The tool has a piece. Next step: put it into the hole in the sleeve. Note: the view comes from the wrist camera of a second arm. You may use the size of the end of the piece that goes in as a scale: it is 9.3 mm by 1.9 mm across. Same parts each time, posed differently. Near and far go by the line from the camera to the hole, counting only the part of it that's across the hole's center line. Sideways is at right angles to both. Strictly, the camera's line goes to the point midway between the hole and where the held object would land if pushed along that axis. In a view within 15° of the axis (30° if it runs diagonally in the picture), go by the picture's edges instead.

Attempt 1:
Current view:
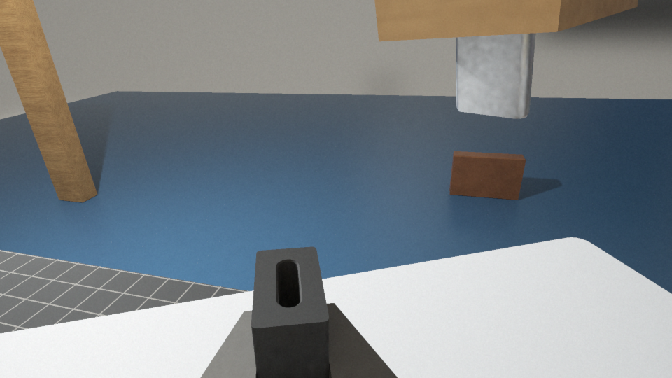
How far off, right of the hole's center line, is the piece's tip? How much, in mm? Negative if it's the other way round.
25
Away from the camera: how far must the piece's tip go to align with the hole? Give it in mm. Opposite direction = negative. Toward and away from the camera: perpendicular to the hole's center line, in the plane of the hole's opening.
-6
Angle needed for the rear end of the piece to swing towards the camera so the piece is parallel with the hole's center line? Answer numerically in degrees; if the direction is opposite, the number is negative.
-2

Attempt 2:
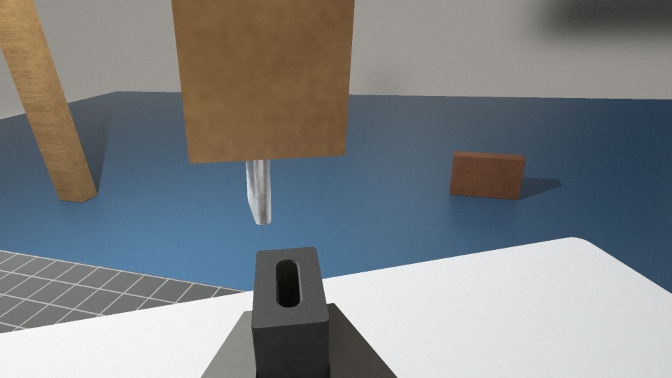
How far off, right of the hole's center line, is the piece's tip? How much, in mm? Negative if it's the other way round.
-3
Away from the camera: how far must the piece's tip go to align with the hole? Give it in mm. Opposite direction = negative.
0
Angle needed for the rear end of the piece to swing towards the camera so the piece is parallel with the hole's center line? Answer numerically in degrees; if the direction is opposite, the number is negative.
4

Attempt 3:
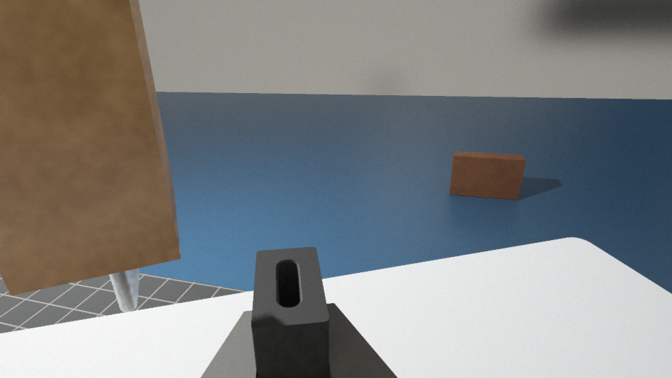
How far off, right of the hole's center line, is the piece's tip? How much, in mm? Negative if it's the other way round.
-21

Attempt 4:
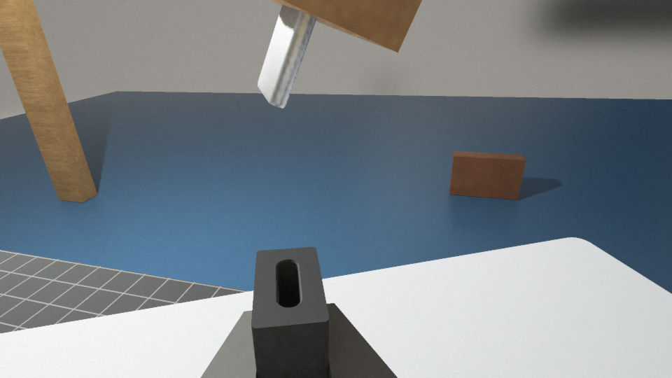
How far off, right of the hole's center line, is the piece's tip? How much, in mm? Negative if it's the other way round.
-1
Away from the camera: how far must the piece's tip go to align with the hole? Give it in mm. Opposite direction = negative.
-2

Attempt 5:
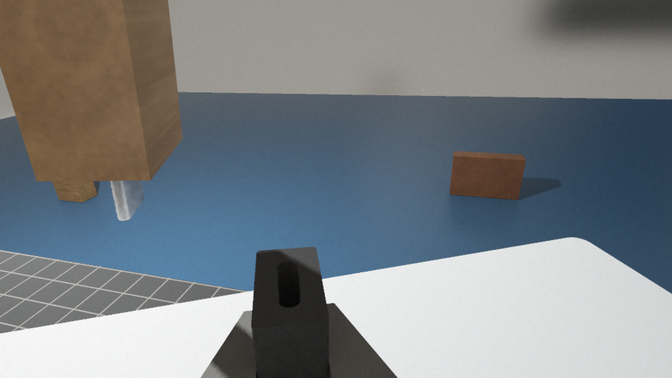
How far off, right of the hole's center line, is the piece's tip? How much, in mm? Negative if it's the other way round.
-21
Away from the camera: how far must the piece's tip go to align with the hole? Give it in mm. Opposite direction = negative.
-25

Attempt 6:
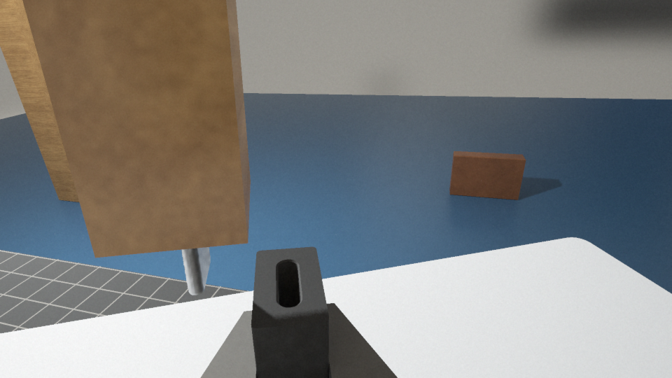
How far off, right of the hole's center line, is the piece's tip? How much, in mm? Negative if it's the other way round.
-12
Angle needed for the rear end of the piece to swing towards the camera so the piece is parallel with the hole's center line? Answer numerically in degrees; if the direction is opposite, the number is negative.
4

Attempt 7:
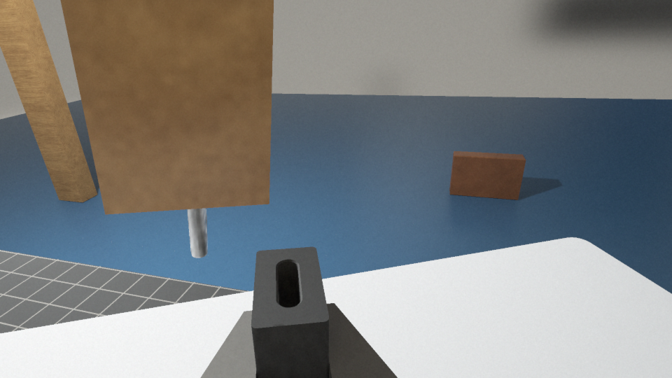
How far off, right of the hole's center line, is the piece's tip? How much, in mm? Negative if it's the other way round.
-11

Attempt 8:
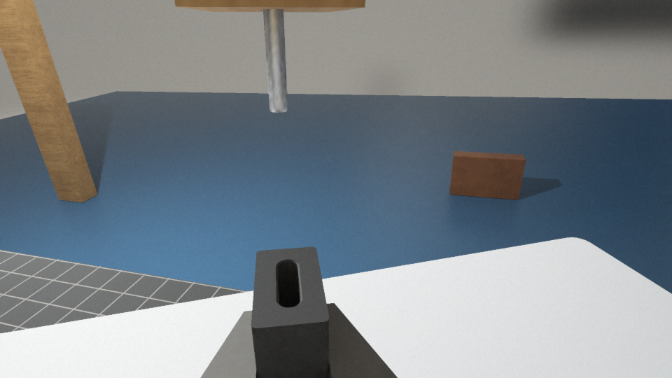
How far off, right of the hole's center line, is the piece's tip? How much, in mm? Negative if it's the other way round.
0
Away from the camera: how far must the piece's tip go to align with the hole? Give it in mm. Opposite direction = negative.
0
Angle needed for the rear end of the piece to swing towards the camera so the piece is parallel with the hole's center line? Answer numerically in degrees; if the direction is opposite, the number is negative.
0
